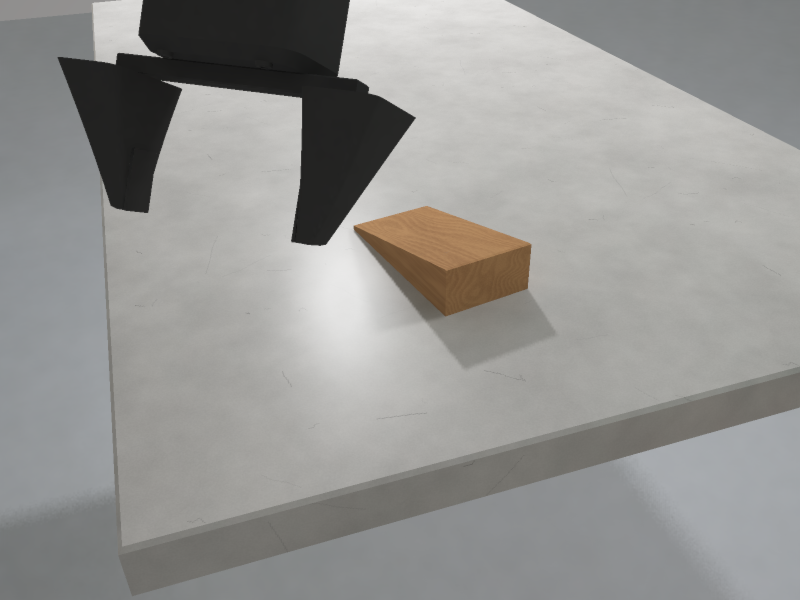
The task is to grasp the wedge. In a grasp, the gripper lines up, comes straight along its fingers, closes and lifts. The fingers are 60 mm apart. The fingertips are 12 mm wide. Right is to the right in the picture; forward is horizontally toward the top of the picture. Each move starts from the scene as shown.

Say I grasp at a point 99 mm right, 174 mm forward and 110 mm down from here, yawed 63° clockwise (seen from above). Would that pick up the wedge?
No

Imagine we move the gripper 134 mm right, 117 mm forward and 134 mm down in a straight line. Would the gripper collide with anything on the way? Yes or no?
Yes

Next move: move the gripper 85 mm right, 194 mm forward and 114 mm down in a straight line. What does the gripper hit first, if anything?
The wedge
